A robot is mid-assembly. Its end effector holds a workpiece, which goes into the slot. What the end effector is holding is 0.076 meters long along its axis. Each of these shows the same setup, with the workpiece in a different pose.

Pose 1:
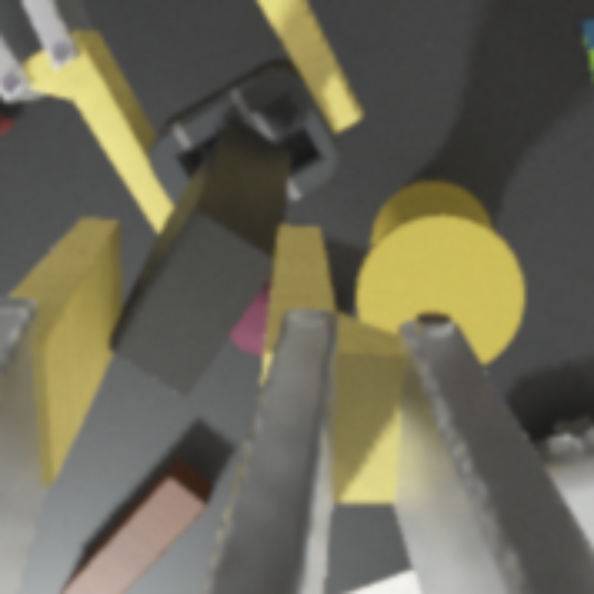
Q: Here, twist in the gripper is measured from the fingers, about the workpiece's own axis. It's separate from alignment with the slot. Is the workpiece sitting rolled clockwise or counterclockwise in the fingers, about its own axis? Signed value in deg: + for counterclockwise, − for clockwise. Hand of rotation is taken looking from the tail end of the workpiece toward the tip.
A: -32
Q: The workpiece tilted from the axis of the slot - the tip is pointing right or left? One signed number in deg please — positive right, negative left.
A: 0
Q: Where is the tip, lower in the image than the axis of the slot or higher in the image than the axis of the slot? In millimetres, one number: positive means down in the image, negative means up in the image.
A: +4.0
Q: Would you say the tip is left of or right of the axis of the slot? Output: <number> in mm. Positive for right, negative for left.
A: -4.2
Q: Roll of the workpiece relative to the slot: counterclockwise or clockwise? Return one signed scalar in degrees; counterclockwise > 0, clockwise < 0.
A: +26
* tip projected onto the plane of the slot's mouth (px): [232, 173]
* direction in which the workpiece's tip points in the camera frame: [-0.02, -0.22, 0.98]

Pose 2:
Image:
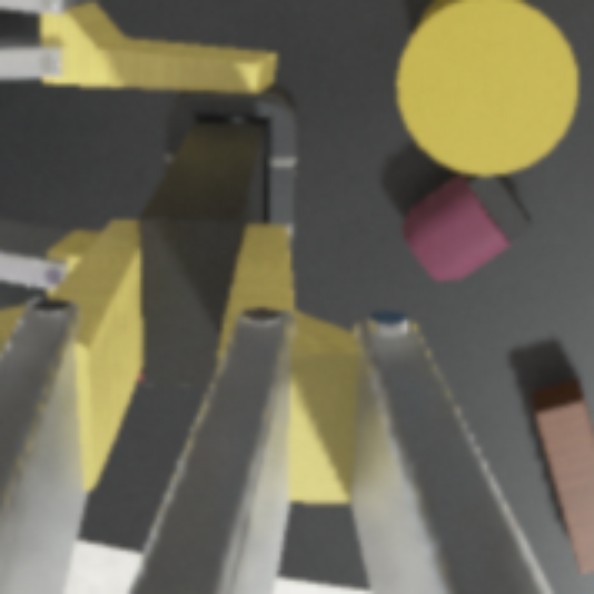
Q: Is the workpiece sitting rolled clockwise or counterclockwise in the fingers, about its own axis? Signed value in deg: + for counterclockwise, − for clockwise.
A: 0
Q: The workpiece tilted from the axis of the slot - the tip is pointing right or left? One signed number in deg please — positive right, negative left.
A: 0
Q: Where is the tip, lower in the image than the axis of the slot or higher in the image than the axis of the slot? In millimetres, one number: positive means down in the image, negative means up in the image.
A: +0.4
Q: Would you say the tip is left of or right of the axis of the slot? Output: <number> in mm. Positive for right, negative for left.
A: 0.0
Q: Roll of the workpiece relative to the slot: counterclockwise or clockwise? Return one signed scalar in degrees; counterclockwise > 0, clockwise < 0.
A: 0
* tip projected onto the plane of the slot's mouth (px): [230, 181]
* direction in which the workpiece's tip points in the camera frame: [-0.02, -0.22, 0.98]

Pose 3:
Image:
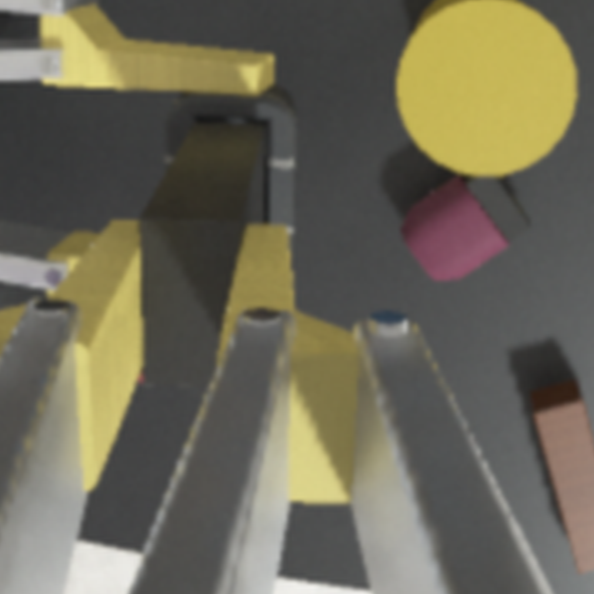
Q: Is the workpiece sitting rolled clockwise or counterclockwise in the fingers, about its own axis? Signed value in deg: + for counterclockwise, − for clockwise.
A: 0
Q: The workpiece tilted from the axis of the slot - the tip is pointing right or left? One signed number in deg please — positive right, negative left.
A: 0
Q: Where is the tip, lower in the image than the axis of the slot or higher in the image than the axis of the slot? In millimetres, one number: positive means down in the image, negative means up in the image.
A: 0.0
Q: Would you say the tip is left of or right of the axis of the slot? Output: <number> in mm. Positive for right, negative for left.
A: 0.0
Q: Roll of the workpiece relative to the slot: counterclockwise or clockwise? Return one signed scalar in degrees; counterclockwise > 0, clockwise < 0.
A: 0
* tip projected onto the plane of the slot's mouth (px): [230, 180]
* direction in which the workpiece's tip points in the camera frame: [-0.02, -0.22, 0.98]

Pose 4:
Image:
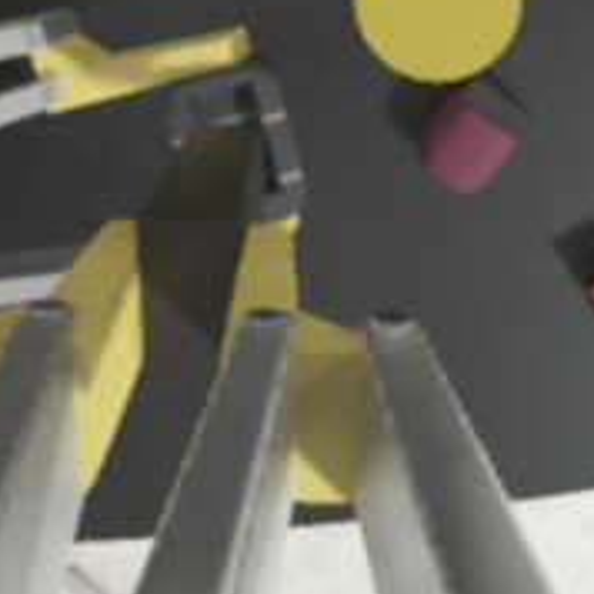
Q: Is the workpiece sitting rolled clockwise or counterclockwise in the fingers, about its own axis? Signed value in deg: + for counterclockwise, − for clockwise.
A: +2
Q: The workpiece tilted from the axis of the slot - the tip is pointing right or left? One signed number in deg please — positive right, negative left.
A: 0
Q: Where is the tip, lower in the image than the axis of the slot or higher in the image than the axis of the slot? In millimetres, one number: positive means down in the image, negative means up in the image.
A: +2.4
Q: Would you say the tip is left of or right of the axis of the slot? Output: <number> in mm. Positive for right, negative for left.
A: +1.4
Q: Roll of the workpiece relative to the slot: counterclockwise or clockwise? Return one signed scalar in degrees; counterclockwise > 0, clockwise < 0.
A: -15
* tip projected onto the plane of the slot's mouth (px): [238, 155]
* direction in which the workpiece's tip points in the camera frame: [-0.02, -0.22, 0.98]

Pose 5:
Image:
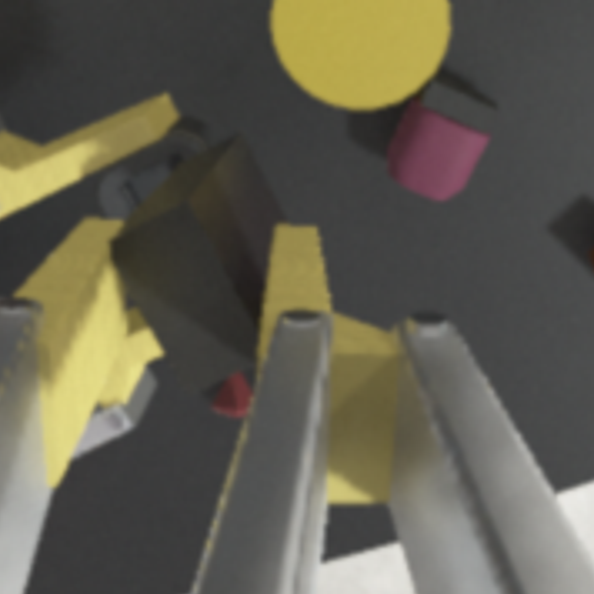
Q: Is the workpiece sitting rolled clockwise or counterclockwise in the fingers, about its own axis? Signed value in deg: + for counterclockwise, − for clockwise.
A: +29
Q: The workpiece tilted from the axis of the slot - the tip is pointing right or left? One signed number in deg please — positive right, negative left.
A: +4
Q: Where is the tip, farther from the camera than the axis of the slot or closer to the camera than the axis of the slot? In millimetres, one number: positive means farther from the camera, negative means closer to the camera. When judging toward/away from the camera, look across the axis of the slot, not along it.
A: -12.9
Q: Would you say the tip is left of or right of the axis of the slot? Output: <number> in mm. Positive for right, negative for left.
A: +12.7
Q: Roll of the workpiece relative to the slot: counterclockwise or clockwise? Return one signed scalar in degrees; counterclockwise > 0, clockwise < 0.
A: 0
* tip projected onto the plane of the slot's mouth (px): [242, 187]
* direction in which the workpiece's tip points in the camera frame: [0.01, -0.16, 0.99]
